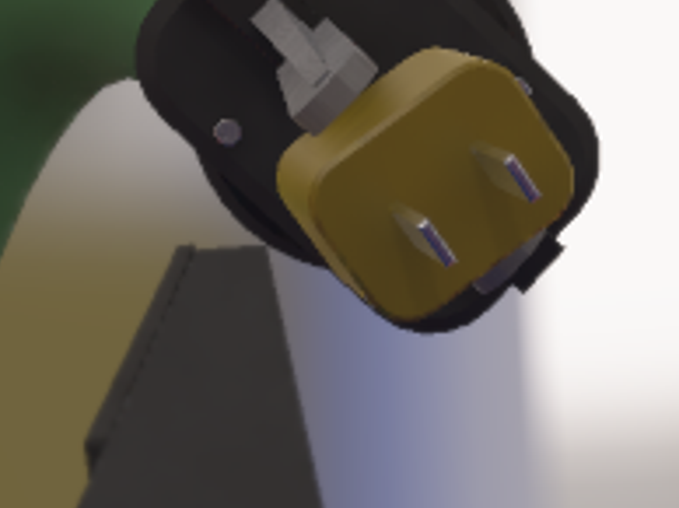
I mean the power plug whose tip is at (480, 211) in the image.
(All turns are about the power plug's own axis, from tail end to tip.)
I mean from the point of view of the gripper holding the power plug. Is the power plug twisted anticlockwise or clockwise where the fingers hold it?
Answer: Anticlockwise
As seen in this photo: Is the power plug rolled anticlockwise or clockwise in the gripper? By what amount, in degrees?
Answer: Clockwise, 11°
